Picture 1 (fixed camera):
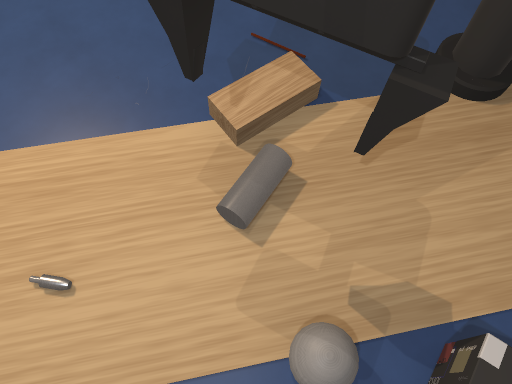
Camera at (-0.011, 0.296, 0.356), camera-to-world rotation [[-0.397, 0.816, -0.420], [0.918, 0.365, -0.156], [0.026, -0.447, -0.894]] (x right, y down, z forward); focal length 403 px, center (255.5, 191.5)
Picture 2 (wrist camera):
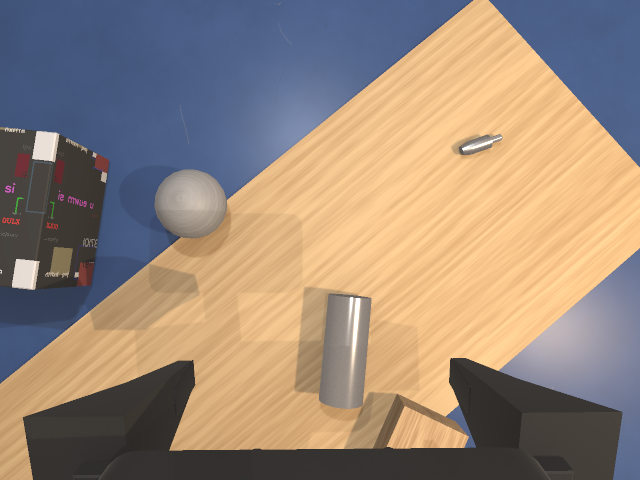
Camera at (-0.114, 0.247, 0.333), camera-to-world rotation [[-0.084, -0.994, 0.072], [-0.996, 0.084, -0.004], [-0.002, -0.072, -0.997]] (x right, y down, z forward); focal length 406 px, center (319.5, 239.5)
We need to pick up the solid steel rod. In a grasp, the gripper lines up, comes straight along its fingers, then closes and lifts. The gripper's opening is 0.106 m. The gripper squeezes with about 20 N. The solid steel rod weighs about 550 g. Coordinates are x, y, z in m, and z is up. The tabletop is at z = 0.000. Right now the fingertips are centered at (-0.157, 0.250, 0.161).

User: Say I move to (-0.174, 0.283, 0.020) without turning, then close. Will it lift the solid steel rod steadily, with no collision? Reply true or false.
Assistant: false

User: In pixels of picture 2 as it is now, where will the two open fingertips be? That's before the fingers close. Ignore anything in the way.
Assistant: (210, 352) and (350, 351)

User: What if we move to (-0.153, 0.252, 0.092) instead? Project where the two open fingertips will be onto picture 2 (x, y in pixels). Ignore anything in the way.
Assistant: (228, 336) and (409, 334)

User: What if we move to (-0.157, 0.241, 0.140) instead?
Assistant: (229, 359) and (455, 357)

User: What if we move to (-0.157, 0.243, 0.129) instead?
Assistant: (230, 354) and (444, 352)

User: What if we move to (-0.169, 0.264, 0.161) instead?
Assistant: (164, 406) and (421, 404)

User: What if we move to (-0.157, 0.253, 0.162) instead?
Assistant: (188, 374) and (444, 371)

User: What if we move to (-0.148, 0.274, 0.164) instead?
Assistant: (132, 357) and (391, 355)

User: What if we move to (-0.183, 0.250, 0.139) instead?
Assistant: (212, 418) and (440, 416)

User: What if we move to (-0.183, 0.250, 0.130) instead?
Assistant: (217, 411) and (435, 409)
